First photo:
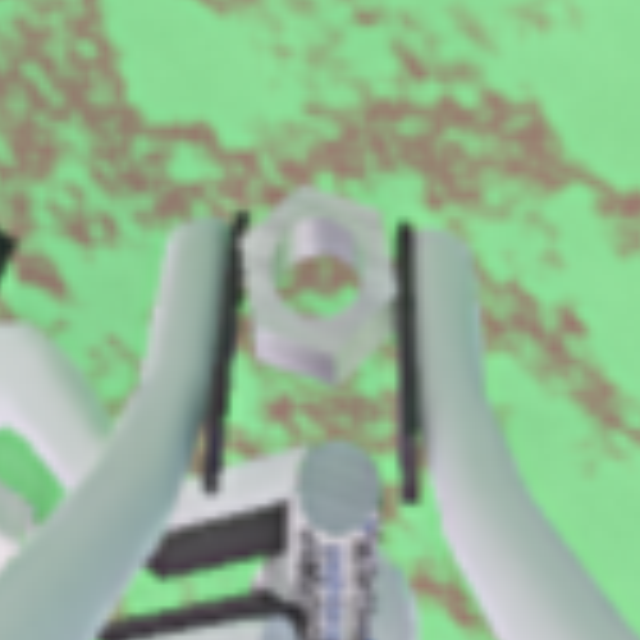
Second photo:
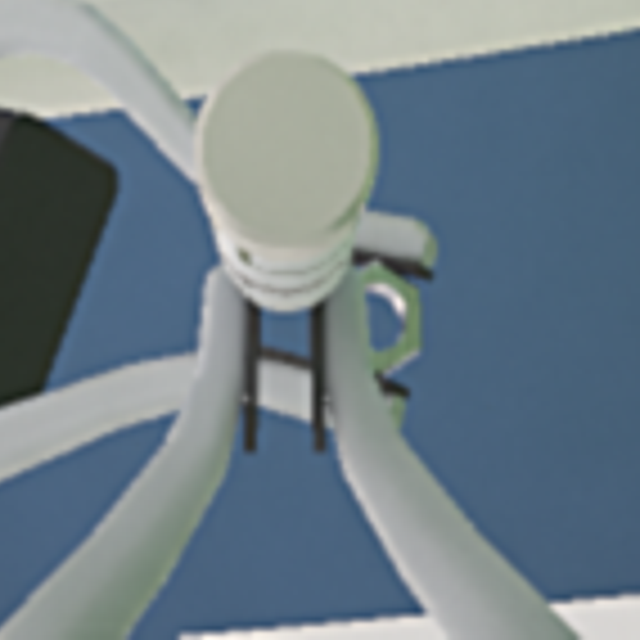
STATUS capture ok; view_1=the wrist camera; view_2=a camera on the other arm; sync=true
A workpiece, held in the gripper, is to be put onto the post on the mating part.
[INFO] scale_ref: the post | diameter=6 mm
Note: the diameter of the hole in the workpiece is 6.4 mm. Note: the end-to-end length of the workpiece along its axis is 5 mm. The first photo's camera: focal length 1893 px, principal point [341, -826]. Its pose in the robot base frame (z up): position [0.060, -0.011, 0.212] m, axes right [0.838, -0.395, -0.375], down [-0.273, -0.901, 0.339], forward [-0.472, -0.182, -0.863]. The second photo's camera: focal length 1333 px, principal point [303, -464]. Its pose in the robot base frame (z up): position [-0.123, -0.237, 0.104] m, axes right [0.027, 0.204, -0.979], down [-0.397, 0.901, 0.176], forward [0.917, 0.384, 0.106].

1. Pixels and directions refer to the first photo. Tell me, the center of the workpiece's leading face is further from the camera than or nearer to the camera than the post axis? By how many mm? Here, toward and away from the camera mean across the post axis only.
Further, 10.8 mm
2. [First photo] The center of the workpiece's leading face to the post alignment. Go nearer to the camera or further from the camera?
Nearer
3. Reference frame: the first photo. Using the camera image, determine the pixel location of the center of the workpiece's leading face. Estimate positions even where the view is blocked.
[320, 302]
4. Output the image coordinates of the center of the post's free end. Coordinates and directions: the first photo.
[338, 488]
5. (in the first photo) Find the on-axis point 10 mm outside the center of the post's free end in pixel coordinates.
[342, 418]
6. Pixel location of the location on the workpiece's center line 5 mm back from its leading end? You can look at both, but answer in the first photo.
[318, 267]
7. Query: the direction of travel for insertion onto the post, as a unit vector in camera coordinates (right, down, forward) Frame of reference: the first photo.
[-0.03, 0.82, 0.57]
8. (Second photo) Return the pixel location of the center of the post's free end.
[285, 267]
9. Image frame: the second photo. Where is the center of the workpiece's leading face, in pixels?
[377, 316]
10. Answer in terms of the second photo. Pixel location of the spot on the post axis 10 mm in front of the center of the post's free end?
[285, 279]
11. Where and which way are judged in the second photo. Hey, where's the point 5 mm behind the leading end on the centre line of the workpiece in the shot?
[373, 323]
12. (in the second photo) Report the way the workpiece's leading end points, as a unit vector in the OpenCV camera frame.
[0.05, -0.62, -0.79]
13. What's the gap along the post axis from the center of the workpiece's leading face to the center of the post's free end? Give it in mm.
0.9 mm
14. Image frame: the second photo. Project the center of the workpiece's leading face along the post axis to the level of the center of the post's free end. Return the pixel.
[377, 315]
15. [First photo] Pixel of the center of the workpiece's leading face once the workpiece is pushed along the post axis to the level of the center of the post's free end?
[320, 308]
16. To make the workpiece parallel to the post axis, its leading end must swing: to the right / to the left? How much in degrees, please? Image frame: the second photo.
Left, 2.1°
